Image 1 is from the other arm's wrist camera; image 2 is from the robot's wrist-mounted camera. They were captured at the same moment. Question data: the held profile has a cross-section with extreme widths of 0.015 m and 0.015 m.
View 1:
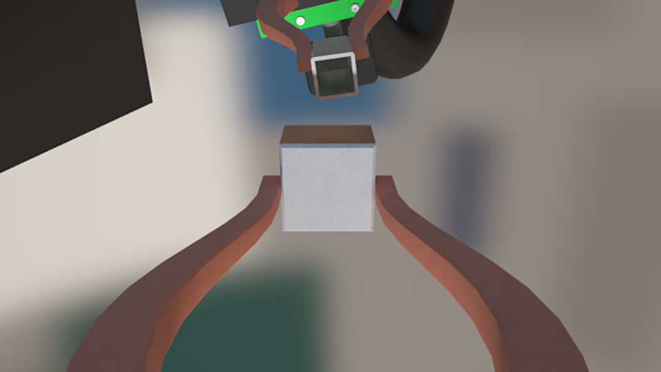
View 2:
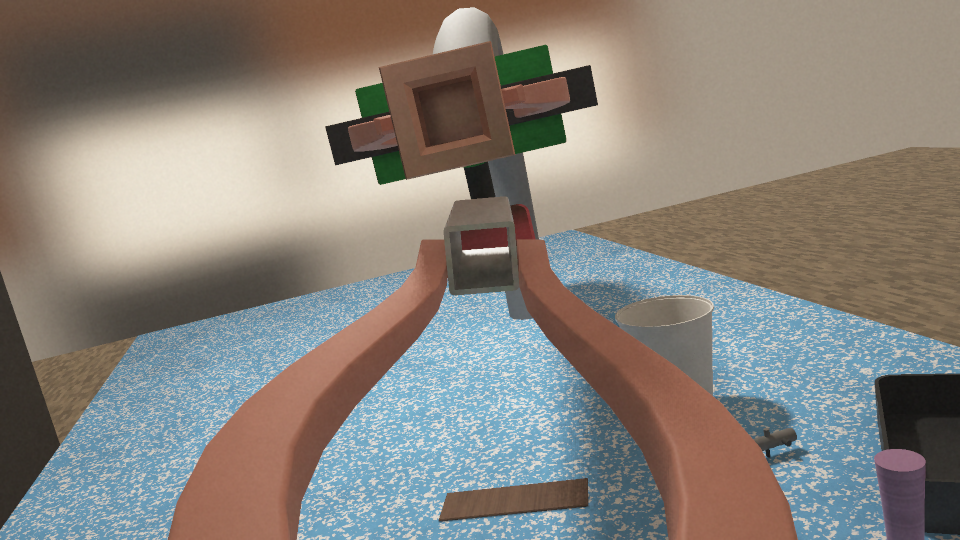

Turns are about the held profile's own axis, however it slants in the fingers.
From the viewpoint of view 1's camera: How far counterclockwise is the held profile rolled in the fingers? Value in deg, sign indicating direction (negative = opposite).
-5
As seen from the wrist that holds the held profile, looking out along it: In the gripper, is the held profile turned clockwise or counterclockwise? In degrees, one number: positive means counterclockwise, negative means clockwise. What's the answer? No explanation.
5
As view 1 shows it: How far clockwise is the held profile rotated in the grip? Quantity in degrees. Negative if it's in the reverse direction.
5
